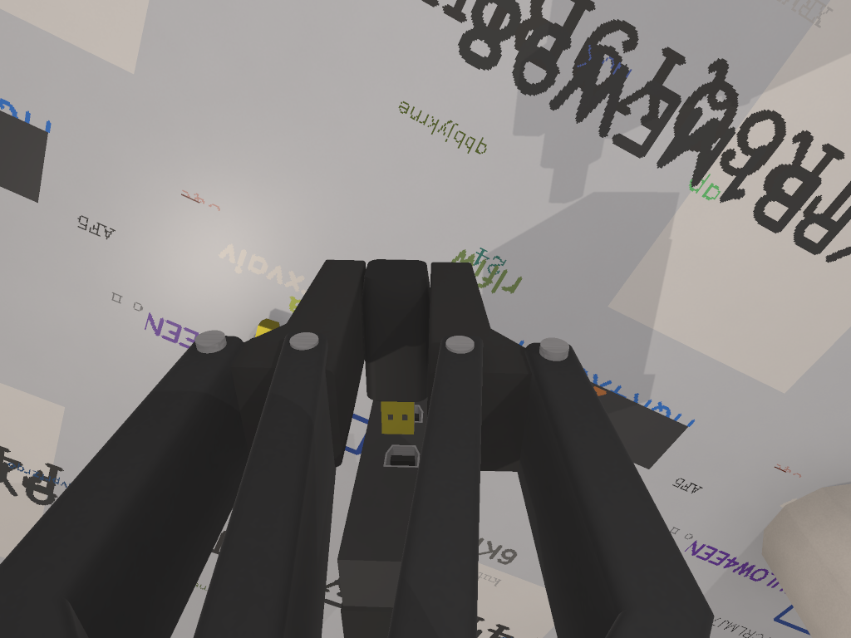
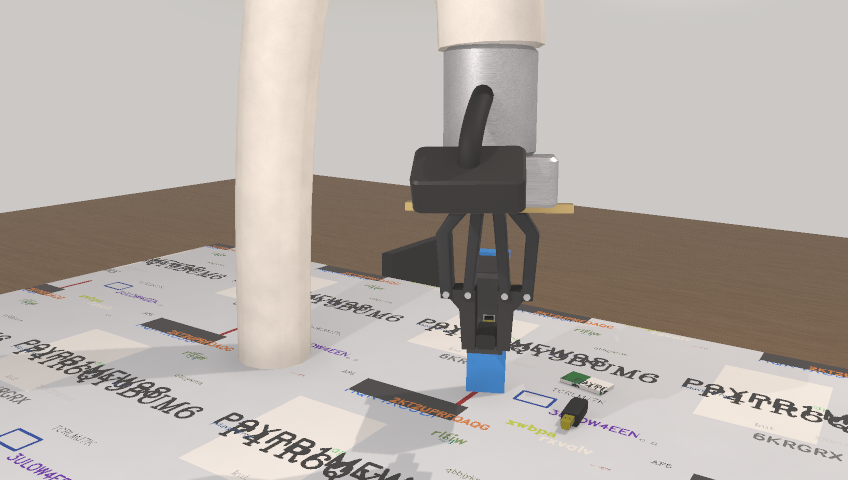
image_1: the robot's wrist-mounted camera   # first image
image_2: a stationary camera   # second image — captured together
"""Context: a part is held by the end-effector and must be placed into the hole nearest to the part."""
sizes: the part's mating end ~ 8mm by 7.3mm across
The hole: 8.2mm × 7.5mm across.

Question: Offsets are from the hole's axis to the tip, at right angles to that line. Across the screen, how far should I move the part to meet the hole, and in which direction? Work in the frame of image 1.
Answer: 0.6 mm to the right
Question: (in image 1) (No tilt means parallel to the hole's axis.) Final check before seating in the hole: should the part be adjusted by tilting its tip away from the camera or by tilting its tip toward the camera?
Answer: It should be adjusted by tilting its tip 3° toward the camera.
